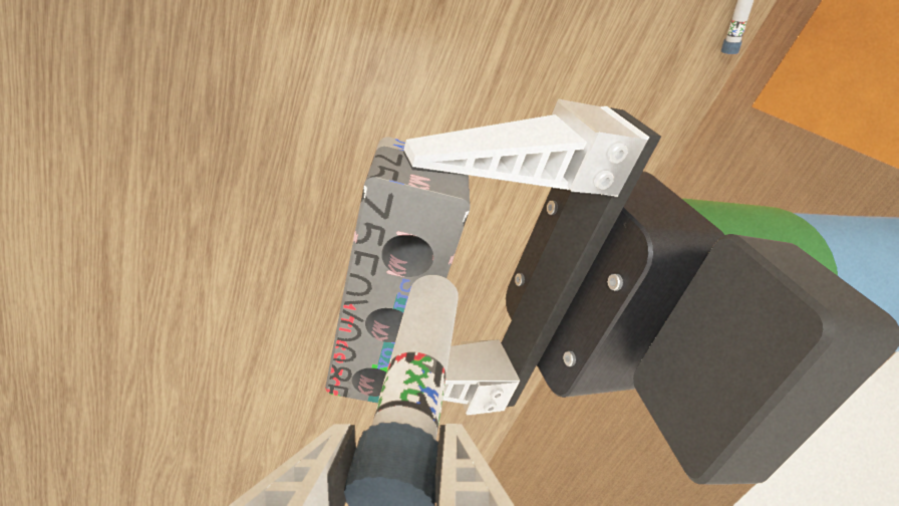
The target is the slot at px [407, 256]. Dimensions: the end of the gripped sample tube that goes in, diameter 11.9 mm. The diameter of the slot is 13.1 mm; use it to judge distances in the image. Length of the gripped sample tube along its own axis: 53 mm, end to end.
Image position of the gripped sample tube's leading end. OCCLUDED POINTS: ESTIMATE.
(434, 292)

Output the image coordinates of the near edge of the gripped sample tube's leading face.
(436, 275)

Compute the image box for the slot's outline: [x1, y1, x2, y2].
[381, 234, 433, 276]

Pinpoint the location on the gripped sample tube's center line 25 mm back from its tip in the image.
(417, 369)

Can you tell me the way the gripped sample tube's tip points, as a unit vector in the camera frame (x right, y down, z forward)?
[0.11, -0.57, 0.82]

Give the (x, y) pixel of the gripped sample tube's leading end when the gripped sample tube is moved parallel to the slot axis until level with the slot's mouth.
(435, 277)

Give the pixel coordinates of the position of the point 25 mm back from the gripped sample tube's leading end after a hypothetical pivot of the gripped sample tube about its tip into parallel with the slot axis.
(429, 369)

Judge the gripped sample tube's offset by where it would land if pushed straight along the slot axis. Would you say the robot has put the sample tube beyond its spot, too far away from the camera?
Yes

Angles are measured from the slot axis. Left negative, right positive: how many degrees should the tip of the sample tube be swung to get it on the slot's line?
-6°

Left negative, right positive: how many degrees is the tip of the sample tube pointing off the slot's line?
6°
